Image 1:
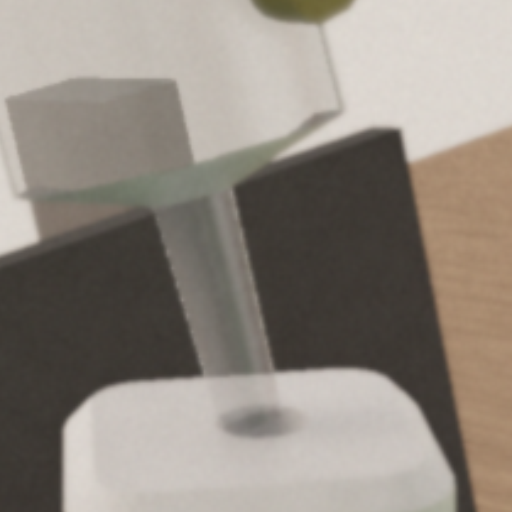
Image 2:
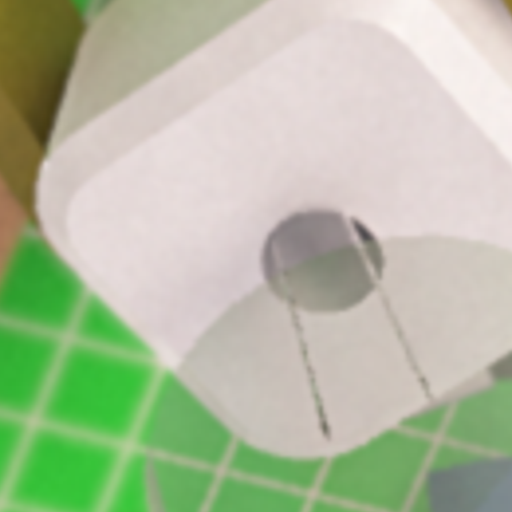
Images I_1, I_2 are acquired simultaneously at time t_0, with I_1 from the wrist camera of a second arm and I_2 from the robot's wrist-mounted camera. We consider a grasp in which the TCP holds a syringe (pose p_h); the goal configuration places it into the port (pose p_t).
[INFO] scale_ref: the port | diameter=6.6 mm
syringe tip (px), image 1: [251, 421]
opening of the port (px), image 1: [263, 420]
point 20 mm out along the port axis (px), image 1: [255, 143]
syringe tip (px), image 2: [313, 237]
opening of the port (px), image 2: [322, 262]
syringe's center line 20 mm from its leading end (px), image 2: [392, 455]
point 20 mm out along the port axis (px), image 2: [289, 489]
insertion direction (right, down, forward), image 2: [-0.03, -0.43, 0.90]
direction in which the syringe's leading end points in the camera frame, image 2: [-0.30, -0.42, 0.86]
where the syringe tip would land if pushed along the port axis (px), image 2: [314, 230]
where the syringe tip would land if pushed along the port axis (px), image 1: [252, 431]
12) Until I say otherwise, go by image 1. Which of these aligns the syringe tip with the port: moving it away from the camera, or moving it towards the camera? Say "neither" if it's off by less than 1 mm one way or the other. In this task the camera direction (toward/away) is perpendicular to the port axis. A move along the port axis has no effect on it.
away
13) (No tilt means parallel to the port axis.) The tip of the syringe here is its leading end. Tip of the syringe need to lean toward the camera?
No
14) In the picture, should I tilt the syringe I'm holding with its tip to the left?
Yes
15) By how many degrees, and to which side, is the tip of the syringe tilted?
13° to the right
